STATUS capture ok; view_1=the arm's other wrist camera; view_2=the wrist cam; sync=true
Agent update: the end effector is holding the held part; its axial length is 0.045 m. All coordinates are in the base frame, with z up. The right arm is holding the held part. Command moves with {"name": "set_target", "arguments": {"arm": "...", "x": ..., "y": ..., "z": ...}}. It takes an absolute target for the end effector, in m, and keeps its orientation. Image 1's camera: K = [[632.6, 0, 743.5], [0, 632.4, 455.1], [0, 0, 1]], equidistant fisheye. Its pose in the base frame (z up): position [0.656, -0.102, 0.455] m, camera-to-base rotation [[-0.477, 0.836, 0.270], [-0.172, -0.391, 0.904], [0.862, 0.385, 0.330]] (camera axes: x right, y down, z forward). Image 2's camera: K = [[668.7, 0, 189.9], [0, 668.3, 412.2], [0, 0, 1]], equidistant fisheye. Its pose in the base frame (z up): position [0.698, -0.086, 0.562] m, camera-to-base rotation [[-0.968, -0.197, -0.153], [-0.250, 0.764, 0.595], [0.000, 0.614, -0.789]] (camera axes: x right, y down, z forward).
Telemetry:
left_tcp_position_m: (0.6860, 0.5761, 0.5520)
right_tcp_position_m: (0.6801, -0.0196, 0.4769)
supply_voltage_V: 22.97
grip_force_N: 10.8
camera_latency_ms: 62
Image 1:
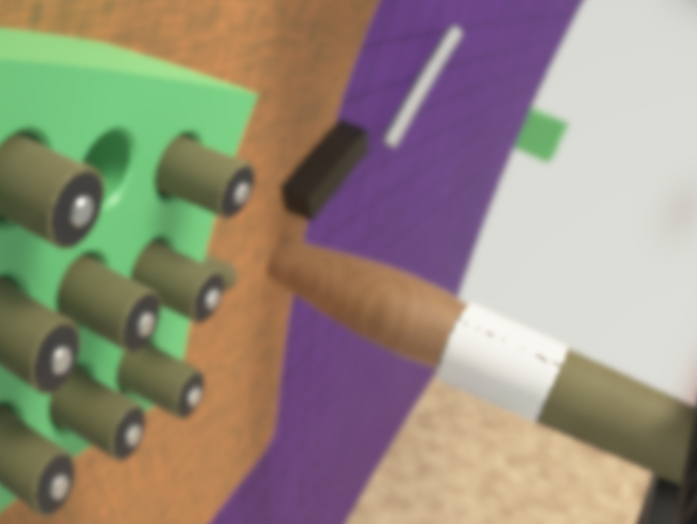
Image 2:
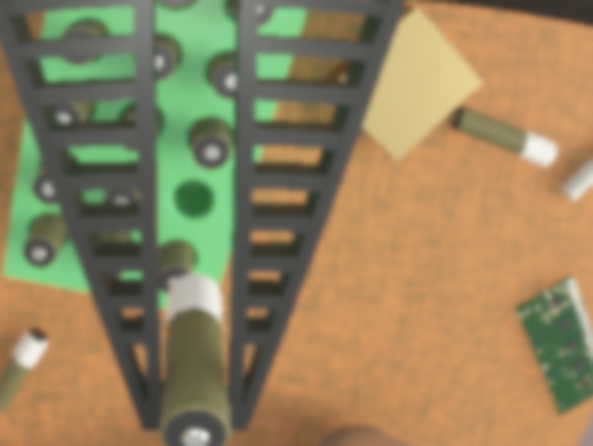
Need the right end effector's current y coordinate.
-0.0196 m
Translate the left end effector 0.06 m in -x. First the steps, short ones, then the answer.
Now at (0.6860, 0.5761, 0.5520)
Move by (-0.0600, 0.0000, 0.0000)
x: 0.6860 - 0.0600 = 0.6260
y: 0.5761 + 0.0000 = 0.5761
z: 0.5520 + 0.0000 = 0.5520
Final answer: {"name": "set_target", "arguments": {"arm": "left", "x": 0.6260, "y": 0.5761, "z": 0.5520}}
